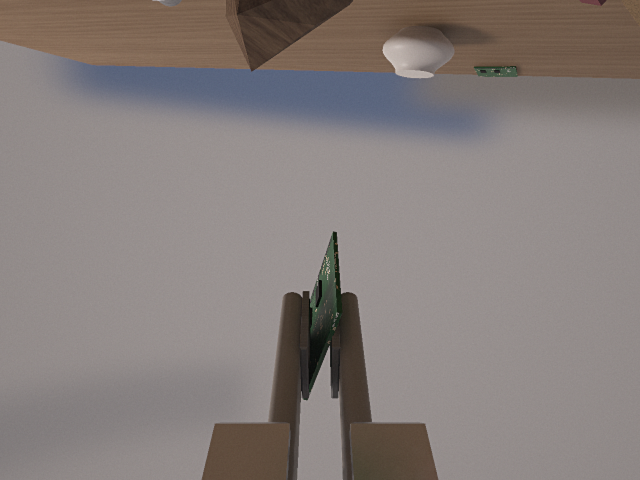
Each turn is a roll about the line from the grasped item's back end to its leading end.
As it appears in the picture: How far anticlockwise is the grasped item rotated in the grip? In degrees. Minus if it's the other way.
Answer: -15
